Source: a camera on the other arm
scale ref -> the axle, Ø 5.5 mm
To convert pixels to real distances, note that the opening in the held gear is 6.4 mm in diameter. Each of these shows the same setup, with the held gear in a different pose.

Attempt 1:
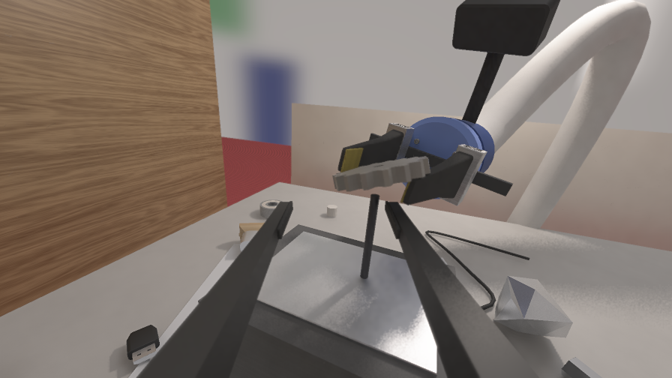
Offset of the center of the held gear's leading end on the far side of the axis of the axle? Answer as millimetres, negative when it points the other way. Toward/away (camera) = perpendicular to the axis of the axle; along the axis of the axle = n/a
-4.4

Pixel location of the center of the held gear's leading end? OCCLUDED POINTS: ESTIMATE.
(380, 179)

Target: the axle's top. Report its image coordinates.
(375, 195)

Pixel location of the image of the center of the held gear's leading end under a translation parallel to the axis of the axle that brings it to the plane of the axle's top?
(378, 198)

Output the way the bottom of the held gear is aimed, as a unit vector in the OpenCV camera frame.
[0.20, 0.96, 0.16]

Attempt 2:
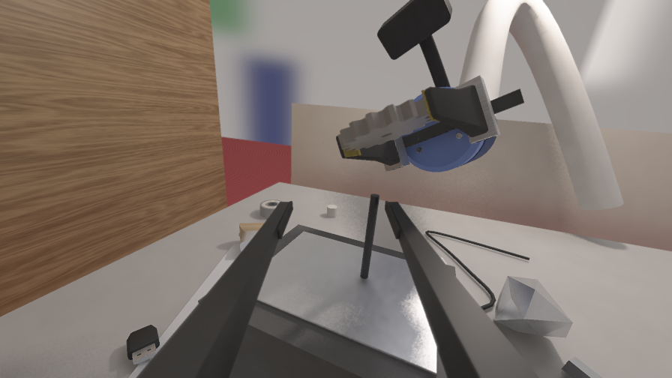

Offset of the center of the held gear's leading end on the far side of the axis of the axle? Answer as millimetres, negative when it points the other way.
2.9

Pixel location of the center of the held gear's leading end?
(386, 135)

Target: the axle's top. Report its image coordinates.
(375, 195)

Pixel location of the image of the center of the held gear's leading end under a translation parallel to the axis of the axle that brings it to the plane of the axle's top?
(378, 194)

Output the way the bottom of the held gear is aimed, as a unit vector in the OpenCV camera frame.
[0.29, 0.96, 0.00]

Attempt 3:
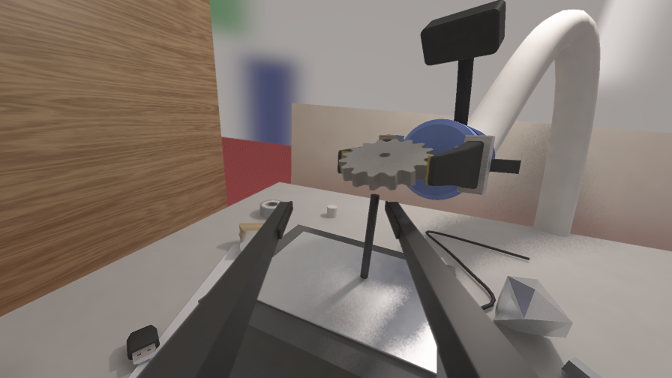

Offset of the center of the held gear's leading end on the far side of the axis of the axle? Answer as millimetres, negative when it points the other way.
2.5

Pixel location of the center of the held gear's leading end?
(385, 167)

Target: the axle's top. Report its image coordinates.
(375, 195)

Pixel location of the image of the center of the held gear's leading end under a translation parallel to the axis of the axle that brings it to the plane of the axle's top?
(381, 194)

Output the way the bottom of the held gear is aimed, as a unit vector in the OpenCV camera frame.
[0.15, 0.85, 0.50]

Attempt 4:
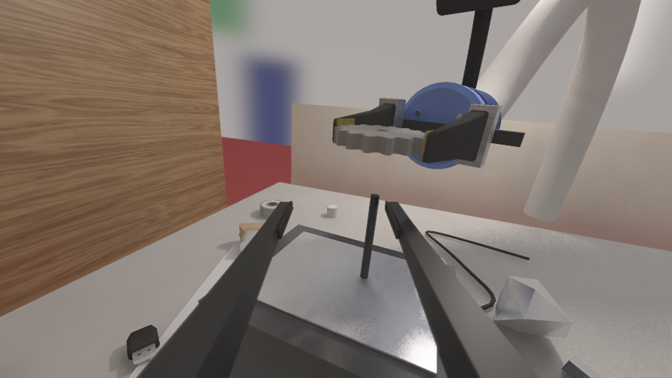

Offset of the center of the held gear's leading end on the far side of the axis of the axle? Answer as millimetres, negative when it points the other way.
1.2

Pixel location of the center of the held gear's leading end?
(380, 144)

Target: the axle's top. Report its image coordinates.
(375, 195)

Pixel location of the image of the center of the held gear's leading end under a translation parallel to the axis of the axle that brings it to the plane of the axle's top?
(373, 194)

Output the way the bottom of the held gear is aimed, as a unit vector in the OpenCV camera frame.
[-0.06, 0.92, 0.38]
